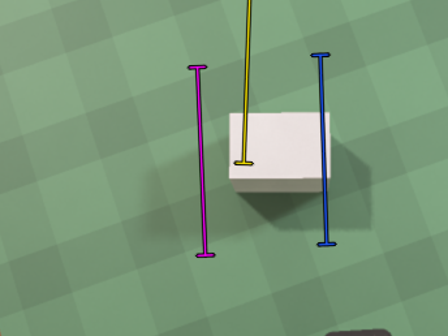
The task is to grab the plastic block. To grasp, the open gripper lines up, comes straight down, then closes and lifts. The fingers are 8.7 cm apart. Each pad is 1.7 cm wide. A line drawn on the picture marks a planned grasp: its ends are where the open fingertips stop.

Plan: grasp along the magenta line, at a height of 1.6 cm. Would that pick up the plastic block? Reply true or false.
false
